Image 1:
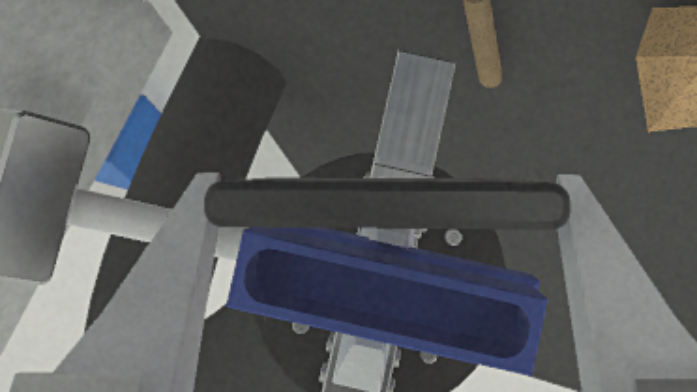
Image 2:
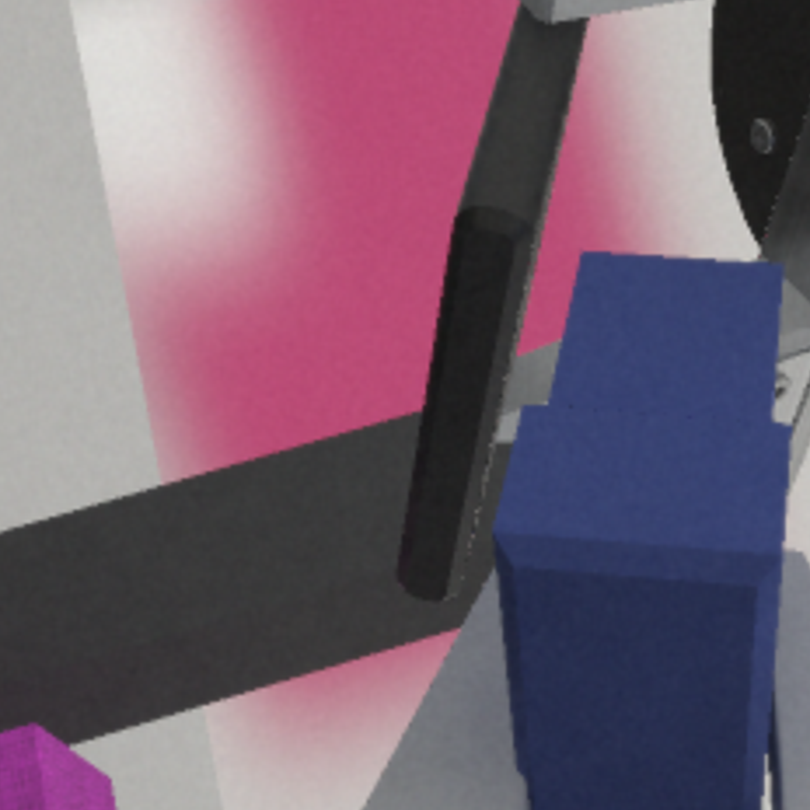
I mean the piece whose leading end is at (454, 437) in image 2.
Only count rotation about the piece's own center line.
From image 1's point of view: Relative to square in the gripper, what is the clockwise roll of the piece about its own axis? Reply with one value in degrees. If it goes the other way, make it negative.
0.0

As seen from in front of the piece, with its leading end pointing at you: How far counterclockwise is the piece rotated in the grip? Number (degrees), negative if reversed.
0.0

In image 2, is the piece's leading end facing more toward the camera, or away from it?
toward
